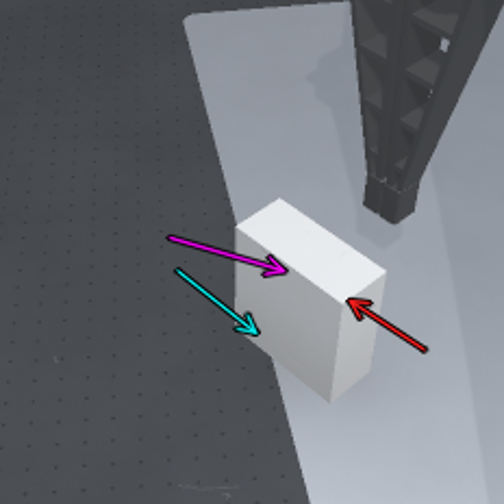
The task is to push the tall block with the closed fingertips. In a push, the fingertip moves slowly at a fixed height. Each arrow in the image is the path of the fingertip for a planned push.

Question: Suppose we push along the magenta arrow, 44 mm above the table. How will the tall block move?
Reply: It slides along with almost no turn.
